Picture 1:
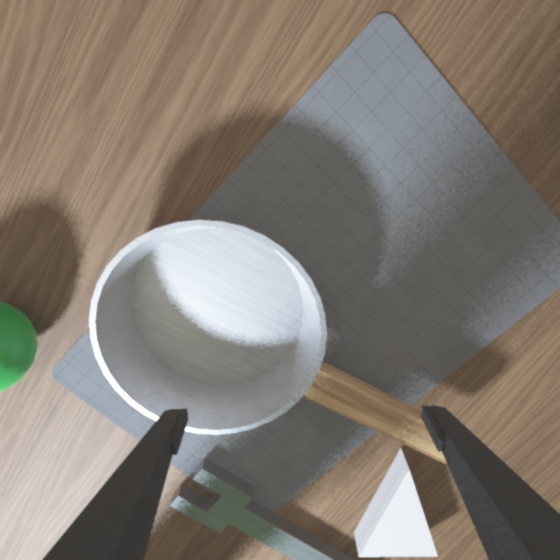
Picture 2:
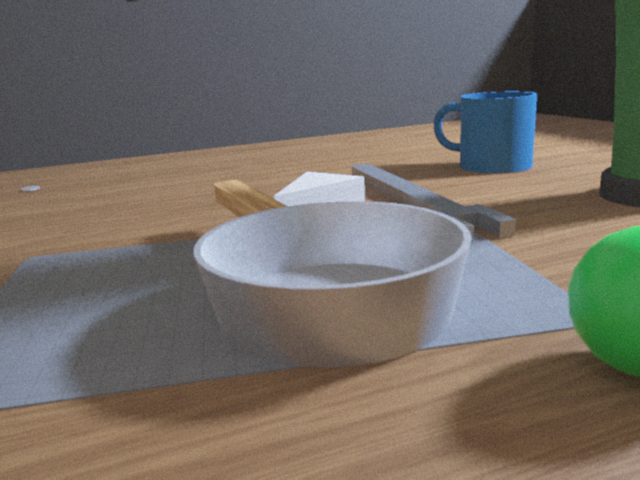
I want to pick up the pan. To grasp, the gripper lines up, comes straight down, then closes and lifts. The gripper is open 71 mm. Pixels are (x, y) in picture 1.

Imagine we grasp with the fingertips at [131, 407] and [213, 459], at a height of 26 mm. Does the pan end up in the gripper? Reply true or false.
false
